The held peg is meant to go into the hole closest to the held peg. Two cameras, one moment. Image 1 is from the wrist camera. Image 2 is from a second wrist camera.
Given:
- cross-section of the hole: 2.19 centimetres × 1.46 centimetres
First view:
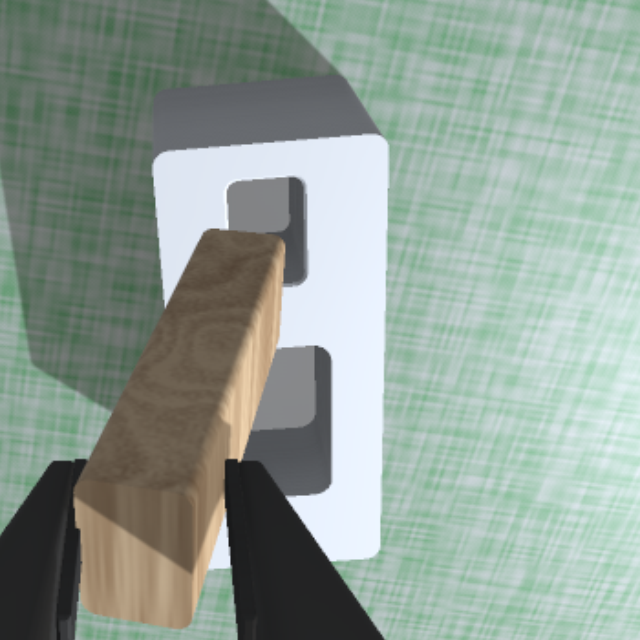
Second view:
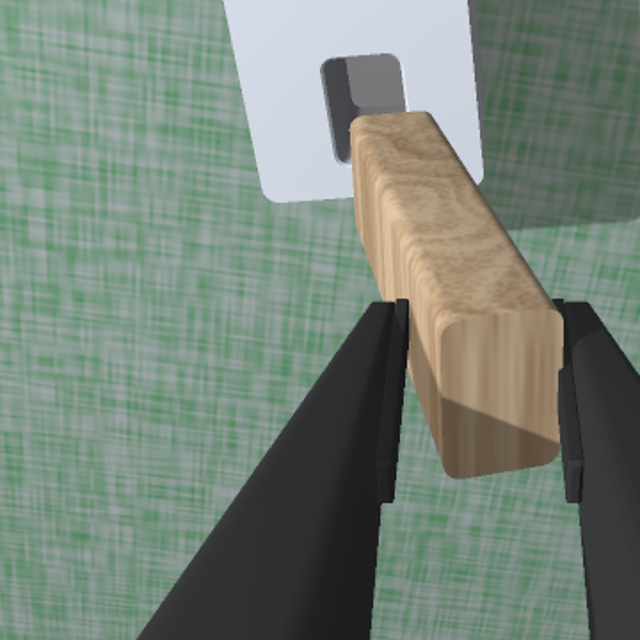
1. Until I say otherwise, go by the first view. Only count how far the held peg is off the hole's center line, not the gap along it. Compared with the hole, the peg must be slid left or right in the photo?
Right
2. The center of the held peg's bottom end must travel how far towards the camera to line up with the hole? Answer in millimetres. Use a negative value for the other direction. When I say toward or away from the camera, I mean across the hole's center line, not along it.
-1.6
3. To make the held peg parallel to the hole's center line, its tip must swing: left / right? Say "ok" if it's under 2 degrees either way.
Left
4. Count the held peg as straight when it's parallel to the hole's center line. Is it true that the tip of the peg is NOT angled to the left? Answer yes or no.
yes
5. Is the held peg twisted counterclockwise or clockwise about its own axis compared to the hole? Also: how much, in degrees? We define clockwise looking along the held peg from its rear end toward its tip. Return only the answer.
Clockwise, 5 degrees
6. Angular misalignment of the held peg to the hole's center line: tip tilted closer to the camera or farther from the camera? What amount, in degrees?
Closer, 1 degree
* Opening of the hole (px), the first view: [266, 234]
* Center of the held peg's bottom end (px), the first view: [240, 288]
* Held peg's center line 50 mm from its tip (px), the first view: [172, 460]
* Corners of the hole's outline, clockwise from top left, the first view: [226, 182], [303, 176], [305, 283], [231, 288]
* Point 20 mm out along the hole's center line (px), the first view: [276, 275]
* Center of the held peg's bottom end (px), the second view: [394, 173]
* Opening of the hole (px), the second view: [368, 112]
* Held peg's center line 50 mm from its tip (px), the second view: [462, 314]
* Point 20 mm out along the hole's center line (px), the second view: [358, 157]
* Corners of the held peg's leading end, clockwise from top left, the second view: [348, 117], [433, 109], [437, 226], [356, 235]
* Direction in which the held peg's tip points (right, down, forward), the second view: [-0.25, -0.41, 0.88]
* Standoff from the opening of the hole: 26.0 mm
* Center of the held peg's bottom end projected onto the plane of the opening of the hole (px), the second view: [403, 112]
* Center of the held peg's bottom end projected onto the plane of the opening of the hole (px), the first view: [231, 233]
